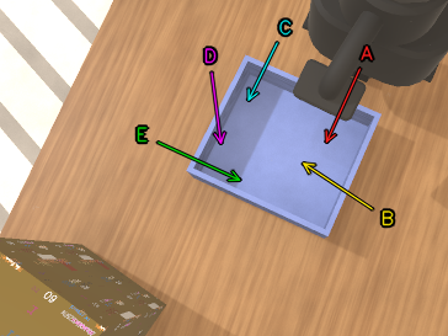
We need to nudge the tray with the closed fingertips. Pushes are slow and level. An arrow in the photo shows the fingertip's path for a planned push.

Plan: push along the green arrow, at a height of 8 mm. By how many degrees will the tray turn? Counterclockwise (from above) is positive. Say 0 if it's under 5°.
23
